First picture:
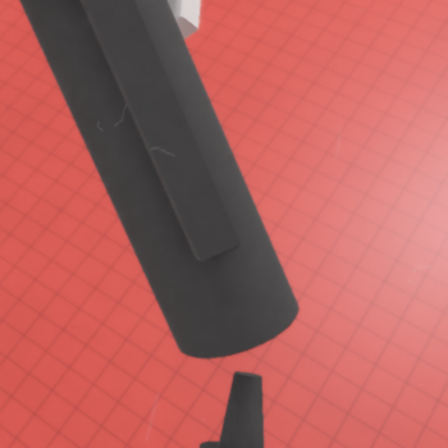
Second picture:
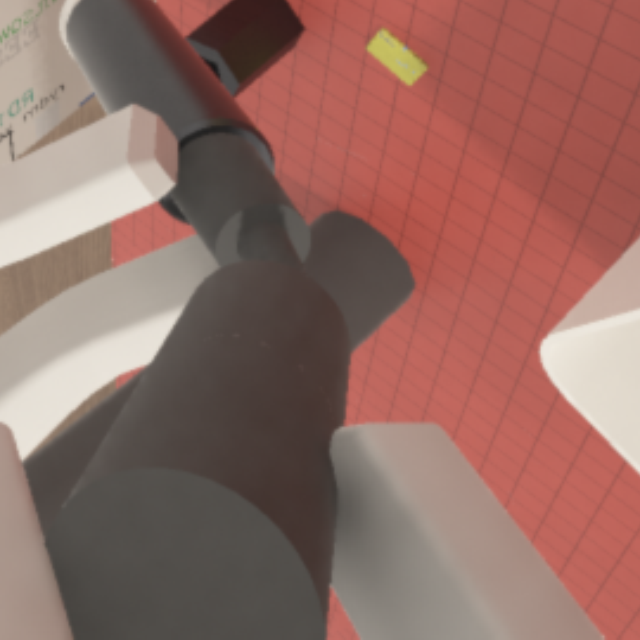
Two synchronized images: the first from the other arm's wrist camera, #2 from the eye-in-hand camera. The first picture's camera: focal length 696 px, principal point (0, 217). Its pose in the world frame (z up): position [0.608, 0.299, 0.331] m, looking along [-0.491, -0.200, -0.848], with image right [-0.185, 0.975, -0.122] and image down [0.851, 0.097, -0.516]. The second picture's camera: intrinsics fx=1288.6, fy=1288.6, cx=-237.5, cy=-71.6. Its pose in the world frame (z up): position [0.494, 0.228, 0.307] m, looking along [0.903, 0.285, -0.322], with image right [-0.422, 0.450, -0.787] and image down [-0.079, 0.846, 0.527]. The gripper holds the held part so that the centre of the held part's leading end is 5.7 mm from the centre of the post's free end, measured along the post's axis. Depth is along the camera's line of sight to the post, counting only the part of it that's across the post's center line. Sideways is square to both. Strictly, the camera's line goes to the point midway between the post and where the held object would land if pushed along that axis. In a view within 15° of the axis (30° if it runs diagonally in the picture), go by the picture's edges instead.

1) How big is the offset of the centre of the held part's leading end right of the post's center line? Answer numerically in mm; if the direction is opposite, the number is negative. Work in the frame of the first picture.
-1.6

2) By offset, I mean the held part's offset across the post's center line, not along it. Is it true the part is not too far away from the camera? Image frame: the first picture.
Yes

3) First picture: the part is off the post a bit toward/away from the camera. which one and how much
toward, 5.2 mm

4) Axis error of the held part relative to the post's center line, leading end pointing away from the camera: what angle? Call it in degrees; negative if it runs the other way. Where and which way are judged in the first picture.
21

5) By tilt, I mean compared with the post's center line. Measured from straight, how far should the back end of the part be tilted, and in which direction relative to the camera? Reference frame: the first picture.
21°, away from the camera
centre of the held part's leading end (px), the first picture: (237, 327)
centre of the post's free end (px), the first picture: (248, 374)
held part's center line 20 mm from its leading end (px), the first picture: (166, 167)
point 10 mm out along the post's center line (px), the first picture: (255, 289)
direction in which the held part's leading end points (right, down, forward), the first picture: [0.43, 0.90, 0.11]
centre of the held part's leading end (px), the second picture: (265, 338)
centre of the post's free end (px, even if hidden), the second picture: (300, 299)
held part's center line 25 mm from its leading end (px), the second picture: (236, 426)
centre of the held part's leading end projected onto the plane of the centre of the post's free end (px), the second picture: (242, 301)
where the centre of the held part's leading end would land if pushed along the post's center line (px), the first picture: (232, 378)
